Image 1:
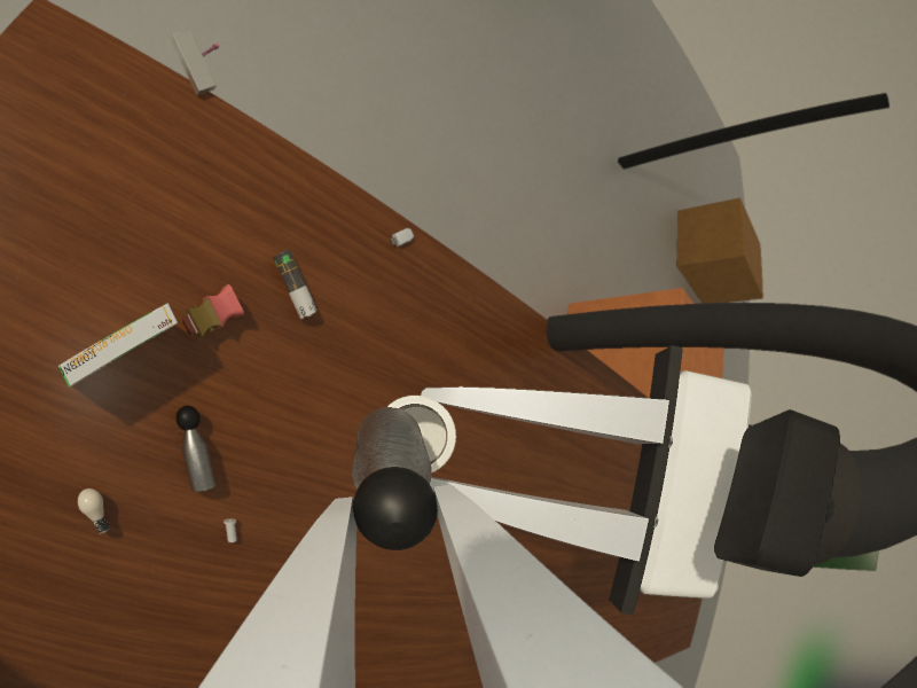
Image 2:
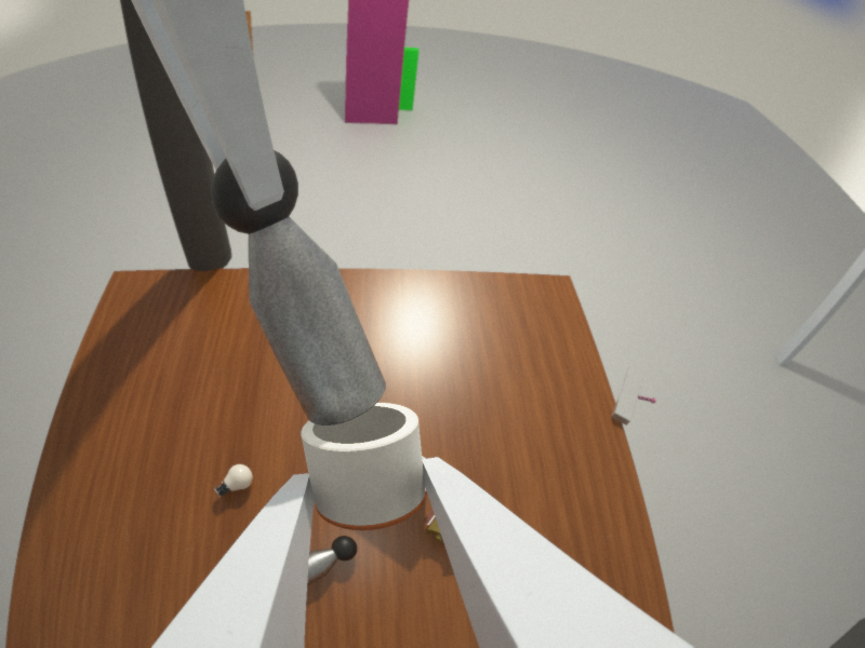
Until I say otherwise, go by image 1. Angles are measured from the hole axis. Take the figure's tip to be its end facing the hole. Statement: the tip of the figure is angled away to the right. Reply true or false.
false
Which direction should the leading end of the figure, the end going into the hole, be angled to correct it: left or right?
right
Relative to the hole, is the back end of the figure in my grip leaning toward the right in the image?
Yes
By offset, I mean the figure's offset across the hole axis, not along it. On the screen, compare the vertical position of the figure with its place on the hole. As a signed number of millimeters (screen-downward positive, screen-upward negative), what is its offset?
+0.9 mm
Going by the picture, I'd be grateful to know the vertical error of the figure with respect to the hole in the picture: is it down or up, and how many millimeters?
Down, 0.9 mm
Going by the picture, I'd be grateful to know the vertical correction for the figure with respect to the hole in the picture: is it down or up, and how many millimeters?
Up, 0.9 mm
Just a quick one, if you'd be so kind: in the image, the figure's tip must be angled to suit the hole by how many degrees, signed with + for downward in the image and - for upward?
+17.0°
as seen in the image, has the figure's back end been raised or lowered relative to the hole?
it's been lowered.
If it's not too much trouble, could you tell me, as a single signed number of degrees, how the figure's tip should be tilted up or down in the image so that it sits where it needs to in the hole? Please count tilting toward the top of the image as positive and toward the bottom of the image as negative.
-17.0°
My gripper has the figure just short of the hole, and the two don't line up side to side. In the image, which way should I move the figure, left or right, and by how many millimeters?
Right, 9.6 mm
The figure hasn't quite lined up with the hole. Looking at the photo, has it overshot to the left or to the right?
It has overshot to the left.
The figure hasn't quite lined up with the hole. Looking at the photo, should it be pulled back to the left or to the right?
It should be pulled back to the right.
